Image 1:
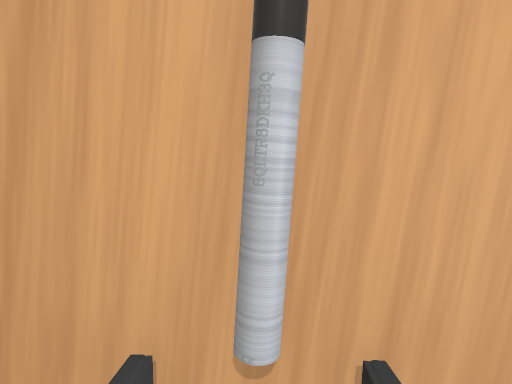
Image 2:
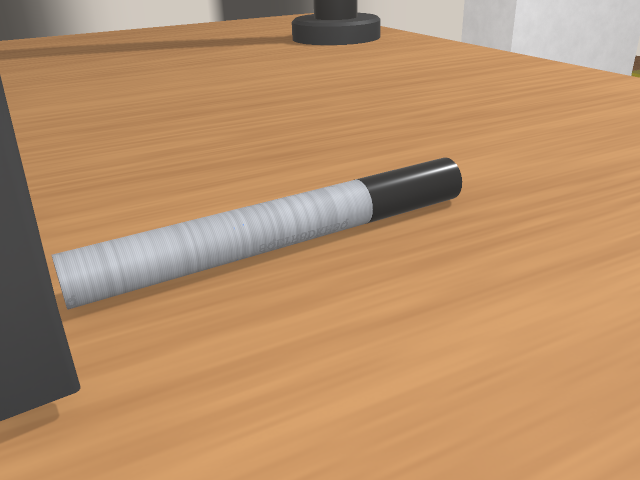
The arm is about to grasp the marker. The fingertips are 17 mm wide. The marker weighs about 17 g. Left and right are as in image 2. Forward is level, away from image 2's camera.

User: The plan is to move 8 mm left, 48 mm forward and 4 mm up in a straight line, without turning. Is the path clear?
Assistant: No
